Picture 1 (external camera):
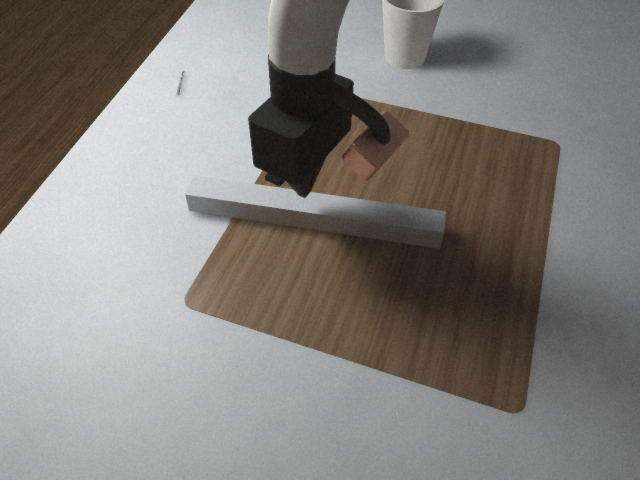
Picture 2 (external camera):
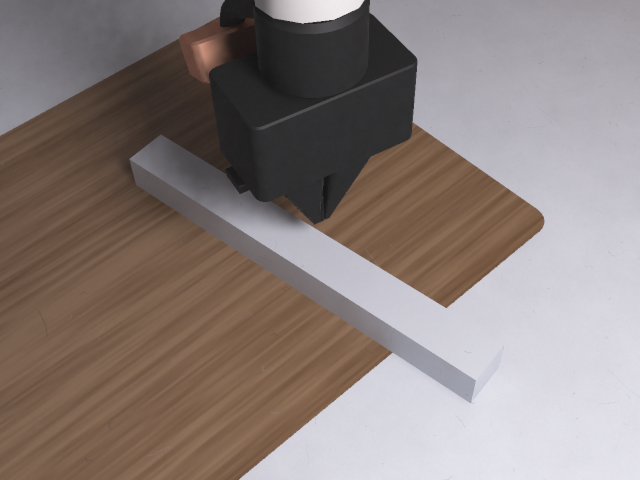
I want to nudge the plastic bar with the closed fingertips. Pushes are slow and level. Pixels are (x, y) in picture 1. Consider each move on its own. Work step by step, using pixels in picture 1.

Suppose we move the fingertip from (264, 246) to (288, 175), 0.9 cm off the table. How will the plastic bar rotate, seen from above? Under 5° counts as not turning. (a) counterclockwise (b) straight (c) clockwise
Center of mass: (313, 211)
Looking along the push, its line passes 4.0 cm left of the center of mass.
Pushing on the left turns it clockwise.
Answer: c

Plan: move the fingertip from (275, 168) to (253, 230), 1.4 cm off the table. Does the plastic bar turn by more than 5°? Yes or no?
Center of mass: (313, 211)
Looking along the push, its line passes 5.4 cm right of the center of mass.
Pushing on the right turns it counterclockwise.
Answer: Yes

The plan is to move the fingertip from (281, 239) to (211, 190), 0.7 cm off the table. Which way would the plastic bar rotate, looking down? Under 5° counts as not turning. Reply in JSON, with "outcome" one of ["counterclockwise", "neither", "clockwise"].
Center of mass: (313, 211)
Looking along the push, its line passes 4.7 cm left of the center of mass.
Pushing on the left turns it clockwise.
Answer: {"outcome": "clockwise"}

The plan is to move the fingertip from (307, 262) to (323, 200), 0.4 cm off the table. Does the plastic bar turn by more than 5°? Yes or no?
Center of mass: (313, 211)
Looking along the push, its line passes 0.5 cm right of the center of mass.
Pushing on the right turns it counterclockwise.
Answer: Yes

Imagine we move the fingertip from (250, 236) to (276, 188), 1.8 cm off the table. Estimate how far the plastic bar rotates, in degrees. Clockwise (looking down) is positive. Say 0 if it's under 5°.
Center of mass: (313, 211)
Looking along the push, its line passes 4.7 cm left of the center of mass.
Pushing on the left turns it clockwise.
Answer: 17
